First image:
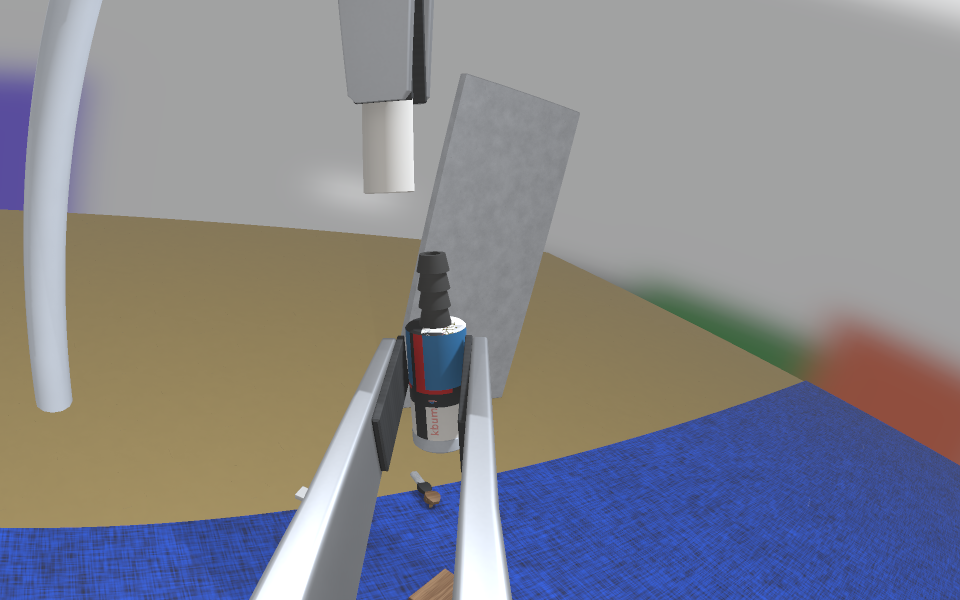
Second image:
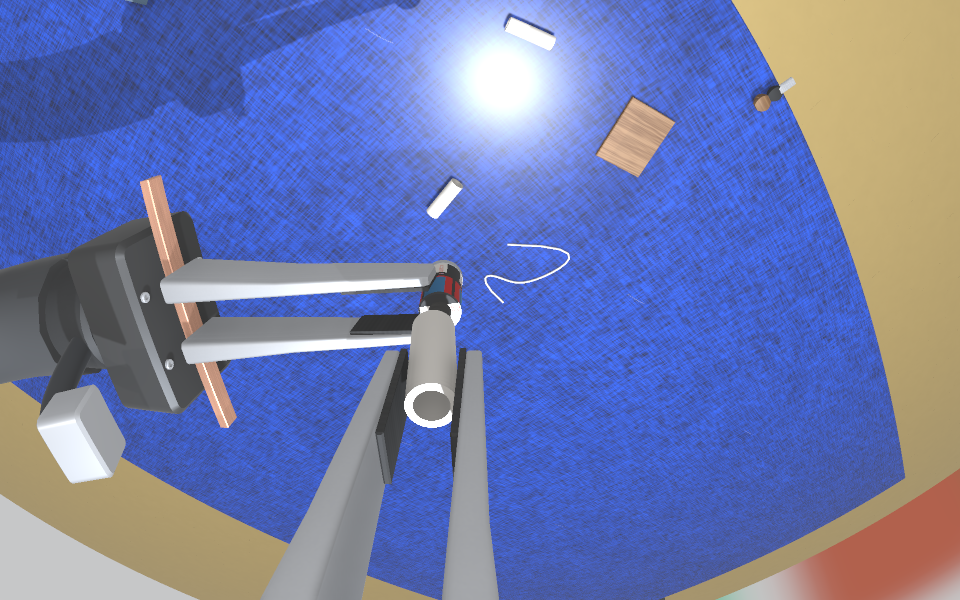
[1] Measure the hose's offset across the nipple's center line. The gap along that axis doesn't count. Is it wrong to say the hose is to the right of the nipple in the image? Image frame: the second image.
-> Yes
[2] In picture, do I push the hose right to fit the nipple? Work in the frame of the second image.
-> Yes
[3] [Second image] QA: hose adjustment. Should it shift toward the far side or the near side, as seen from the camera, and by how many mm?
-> Far side, 10.7 mm
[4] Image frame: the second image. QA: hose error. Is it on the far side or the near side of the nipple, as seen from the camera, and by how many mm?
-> Near side, 10.7 mm
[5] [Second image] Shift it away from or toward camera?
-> Away
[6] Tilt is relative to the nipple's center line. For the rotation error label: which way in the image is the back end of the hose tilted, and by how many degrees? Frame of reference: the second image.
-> Right, 3°
